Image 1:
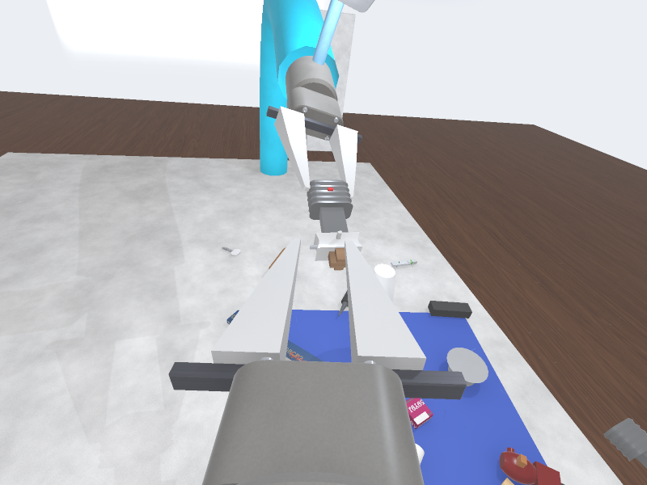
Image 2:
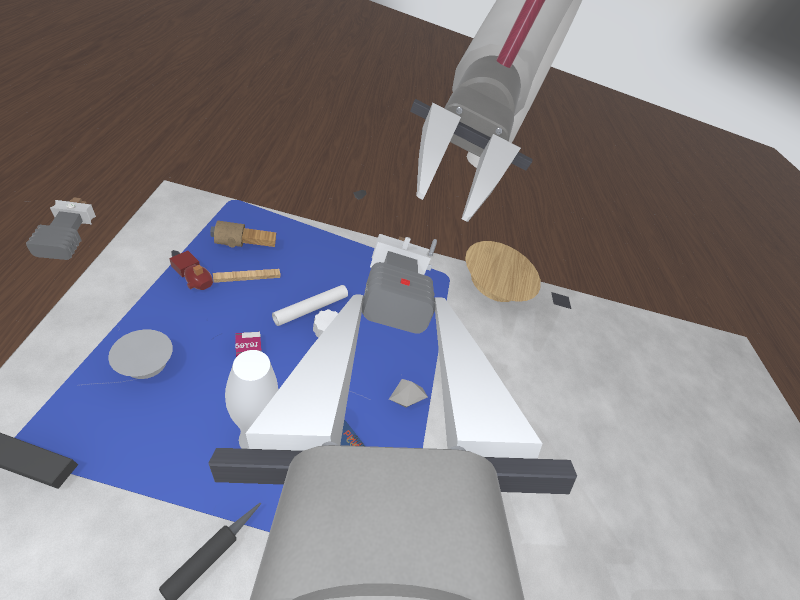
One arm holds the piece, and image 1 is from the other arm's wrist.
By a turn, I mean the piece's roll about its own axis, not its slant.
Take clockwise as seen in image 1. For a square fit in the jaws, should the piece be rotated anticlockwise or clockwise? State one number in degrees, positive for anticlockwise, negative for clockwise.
-16
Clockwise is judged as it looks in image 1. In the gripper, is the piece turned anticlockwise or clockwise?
Anticlockwise
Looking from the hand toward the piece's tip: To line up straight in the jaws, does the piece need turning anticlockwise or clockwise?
Anticlockwise
